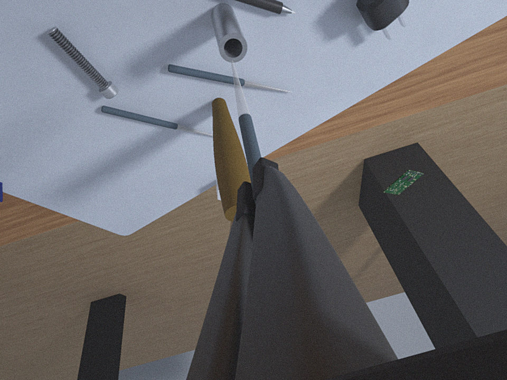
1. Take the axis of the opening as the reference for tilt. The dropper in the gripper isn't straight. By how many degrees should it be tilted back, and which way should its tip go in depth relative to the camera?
3°, tip away from the camera

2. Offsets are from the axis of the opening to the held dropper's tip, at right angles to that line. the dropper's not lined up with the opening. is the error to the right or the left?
to the left

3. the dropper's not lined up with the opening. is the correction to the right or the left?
to the right

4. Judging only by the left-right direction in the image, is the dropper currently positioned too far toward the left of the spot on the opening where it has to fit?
Yes

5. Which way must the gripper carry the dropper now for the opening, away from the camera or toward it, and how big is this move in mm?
Away from the camera, 3.7 mm.

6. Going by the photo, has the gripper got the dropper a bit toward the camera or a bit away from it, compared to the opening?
A bit toward the camera, 3.7 mm.

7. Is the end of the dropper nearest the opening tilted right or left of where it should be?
right

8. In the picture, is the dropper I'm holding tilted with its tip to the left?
No

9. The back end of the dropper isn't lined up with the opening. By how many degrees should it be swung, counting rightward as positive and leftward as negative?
+2°
